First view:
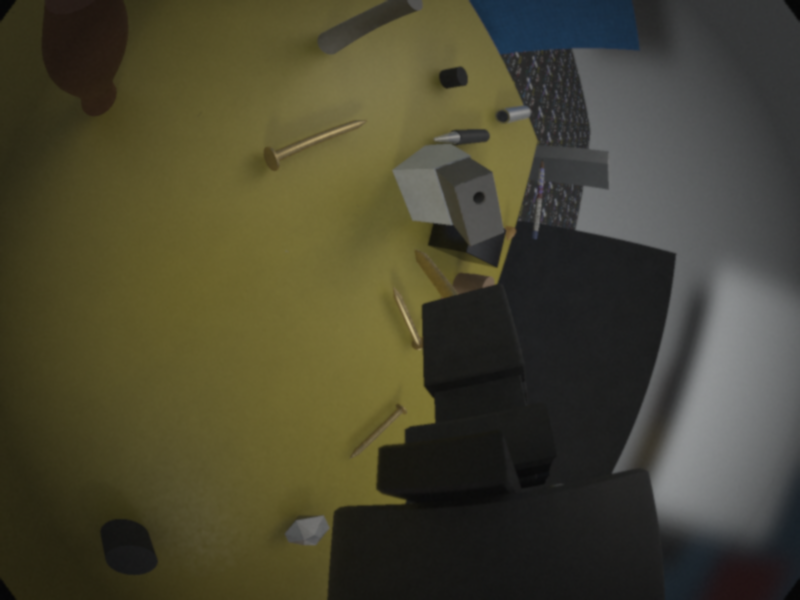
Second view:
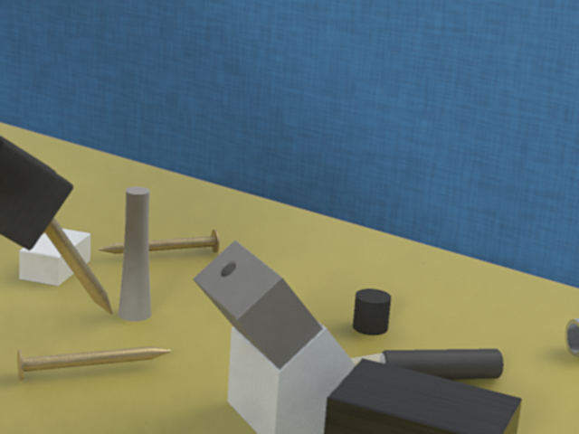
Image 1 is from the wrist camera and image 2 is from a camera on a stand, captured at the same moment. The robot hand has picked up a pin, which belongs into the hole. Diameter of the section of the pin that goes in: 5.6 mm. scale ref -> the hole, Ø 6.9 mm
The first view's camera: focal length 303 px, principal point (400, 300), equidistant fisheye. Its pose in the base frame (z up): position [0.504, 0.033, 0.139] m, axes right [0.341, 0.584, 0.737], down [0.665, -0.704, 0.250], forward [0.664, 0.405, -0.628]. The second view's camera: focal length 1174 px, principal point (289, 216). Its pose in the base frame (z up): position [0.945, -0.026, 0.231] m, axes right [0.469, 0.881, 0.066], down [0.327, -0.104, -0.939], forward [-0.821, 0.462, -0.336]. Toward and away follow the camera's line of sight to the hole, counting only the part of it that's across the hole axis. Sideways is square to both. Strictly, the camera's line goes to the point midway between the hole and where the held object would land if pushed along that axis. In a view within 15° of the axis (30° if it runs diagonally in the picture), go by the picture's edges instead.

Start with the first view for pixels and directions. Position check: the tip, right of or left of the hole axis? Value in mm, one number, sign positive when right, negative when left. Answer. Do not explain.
-40.4
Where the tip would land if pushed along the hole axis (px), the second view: (144, 347)
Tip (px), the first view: (415, 249)
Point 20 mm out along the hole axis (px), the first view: (497, 214)
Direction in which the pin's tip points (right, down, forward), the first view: [-0.31, -0.58, 0.75]
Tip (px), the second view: (111, 313)
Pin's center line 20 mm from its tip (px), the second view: (83, 273)
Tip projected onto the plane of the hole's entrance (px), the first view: (405, 229)

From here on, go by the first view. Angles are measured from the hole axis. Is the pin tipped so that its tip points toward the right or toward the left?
Its tip points toward the left.

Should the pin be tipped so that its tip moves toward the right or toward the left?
Its tip should move toward the right.
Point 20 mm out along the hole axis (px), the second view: (198, 233)
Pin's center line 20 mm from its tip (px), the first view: (432, 272)
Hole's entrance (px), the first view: (479, 198)
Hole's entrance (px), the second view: (227, 268)
